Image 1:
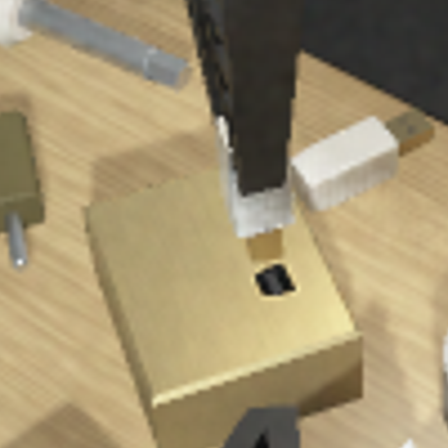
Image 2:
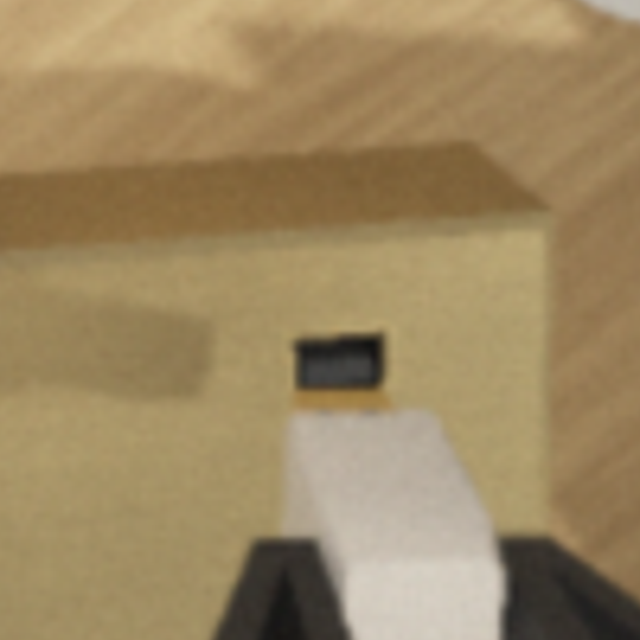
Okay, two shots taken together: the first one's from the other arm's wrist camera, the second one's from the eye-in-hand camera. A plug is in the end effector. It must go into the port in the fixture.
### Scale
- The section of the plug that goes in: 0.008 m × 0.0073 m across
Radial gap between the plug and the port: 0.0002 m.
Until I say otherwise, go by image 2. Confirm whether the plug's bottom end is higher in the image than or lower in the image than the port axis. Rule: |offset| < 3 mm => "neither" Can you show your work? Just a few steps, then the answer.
Tip at (336, 428), port at (339, 374)
Gap along the axis ≈ 9.4 mm
Pushed straight in, it lands at (312, 389)
Its miss has a component of 13.4 px toward the bottom of the picture
Scale that way ≈ 10.56 px/mm
Offset = 13.4 / 10.56 = 1.3 mm
=> neither

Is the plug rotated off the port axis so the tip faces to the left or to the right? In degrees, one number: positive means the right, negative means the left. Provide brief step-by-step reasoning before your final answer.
Tip at (336, 428)
30 mm back along its center line: (400, 587)
If it were straight, that would be at (430, 584)
The difference has a component of 30.0 px to the left
At about 13.79 px/mm, that's 30.0 / 13.79 = 2.2 mm
Its back end leans asin(2.2 / 30) = 4° that way, so its tip points to the right
=> +4

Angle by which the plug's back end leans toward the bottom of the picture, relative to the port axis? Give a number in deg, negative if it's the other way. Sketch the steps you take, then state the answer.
Tip at (336, 428)
30 mm back along its center line: (400, 587)
If it were straight, that would be at (430, 584)
The difference has a component of 1.6 px toward the bottom of the picture
At about 12.89 px/mm, that's 1.6 / 12.89 = 0.1 mm
Its back end leans asin(0.1 / 30) = 0° that way
=> 0
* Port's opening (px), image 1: (274, 281)
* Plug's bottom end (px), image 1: (263, 249)
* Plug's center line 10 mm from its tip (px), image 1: (259, 219)
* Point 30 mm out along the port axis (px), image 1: (267, 197)
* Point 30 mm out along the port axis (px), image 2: (429, 512)
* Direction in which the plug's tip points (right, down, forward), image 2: [-0.03, -0.27, 0.96]
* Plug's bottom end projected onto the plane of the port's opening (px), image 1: (265, 274)
